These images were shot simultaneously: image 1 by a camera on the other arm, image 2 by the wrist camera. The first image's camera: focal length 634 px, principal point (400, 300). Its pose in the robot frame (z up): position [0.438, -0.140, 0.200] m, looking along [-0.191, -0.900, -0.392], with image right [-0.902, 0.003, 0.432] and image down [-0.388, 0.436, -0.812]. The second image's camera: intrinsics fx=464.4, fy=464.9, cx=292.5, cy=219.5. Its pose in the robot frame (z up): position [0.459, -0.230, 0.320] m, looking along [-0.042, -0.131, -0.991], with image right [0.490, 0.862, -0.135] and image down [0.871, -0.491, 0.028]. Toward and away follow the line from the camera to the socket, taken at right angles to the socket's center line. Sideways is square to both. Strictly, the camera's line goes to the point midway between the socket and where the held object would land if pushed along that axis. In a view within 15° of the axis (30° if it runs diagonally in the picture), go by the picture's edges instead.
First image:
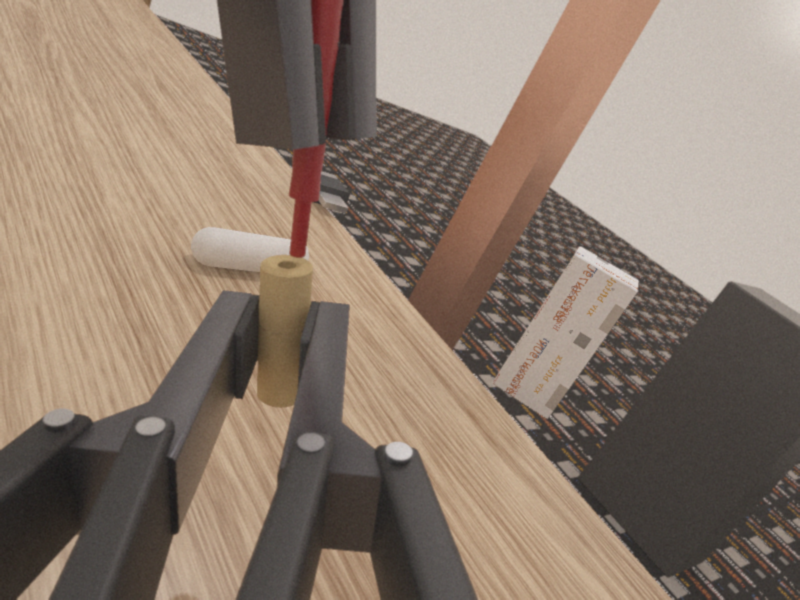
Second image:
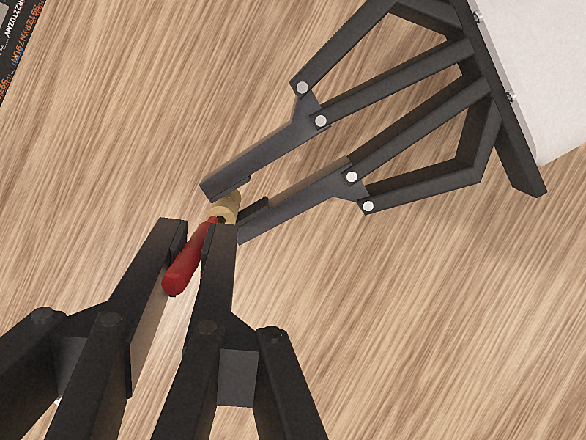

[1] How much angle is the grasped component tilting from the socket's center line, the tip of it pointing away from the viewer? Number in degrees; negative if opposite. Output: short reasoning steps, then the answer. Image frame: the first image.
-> If it were straight, the grasped component would be seen about 67° from end-on
It's seen about 67° from end-on
Its tail end leans 67 - 67 = 0°
Final answer: 0
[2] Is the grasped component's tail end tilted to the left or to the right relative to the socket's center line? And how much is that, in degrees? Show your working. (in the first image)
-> Tip at (297, 254)
50 mm back along its center line: (321, 35)
If it were straight, that would be at (309, 34)
The difference has a component of 12.5 px to the right
At about 4.86 px/mm, that's 12.5 / 4.86 = 2.6 mm
Its tail end leans asin(2.6 / 50) = 3° that way, so its tip points to the left
Final answer: 3 degrees right
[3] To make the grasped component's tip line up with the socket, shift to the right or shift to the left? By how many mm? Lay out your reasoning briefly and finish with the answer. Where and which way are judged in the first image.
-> Tip at (297, 254), socket at (287, 264)
Gap along the axis ≈ 2.1 mm
Pushed straight in, it lands at (296, 262)
Its miss has a component of 9.7 px to the right
Scale that way ≈ 4.17 px/mm
Offset = 9.7 / 4.17 = 2.3 mm
Final answer: 2.3 mm left
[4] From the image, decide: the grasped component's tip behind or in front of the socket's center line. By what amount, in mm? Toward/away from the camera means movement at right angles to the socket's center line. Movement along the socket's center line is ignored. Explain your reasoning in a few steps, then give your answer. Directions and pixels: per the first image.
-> The first image: tip at (297, 254), socket at (287, 264)
The second image: tip at (213, 220), socket at (220, 221)
Let g be the gap along the axis, d the offset away from the first image's camera, and s the offset to the right in the first image
s ≈ 2.3 mm
In the first image it looks 2.5 mm out along the axis: 0.91 g + 0.41 d = 2.5
In the second image it looks 0.7 mm out along the axis: 0.32 g + 0.82 d - 0.49 s = 0.7
Solving: g = 2.1 mm, d = 1.4 mm
Final answer: 1.4 mm behind
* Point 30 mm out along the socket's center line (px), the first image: (293, 140)
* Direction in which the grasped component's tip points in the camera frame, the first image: [-0.17, 0.89, 0.43]
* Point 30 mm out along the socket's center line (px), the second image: (210, 246)
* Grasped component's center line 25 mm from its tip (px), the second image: (201, 238)
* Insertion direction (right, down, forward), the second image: [-0.04, -0.29, 0.95]
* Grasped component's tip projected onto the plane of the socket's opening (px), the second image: (213, 218)
